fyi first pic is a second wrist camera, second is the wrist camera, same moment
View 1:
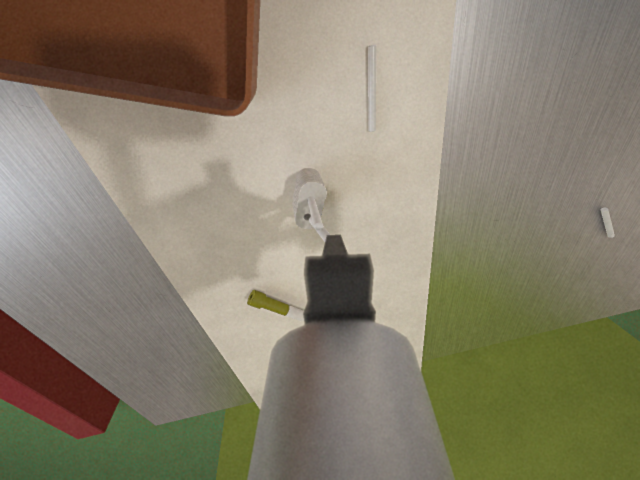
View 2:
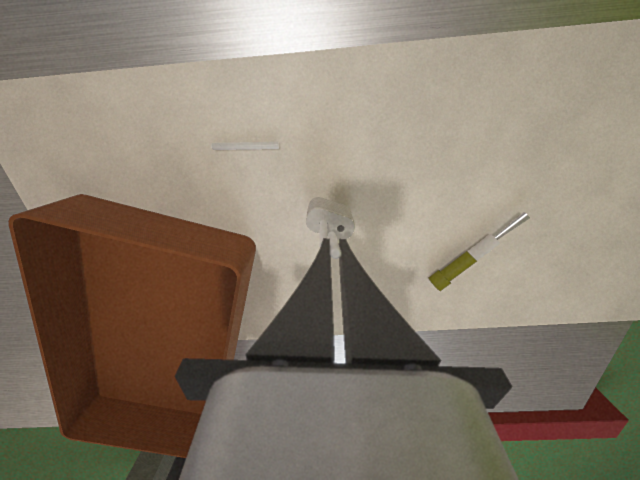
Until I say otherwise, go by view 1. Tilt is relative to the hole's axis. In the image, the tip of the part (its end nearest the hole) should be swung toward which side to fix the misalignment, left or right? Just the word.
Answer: right

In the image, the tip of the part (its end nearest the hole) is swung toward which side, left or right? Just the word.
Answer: left

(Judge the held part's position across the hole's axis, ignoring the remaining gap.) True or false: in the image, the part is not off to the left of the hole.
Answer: True

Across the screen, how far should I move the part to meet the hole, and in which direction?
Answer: 3 mm to the left

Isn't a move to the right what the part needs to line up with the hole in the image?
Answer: No

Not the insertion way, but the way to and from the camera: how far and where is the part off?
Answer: 6 mm too close to the camera

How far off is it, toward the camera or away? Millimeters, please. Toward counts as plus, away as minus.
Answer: +6 mm

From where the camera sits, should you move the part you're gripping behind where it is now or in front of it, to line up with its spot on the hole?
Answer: Behind
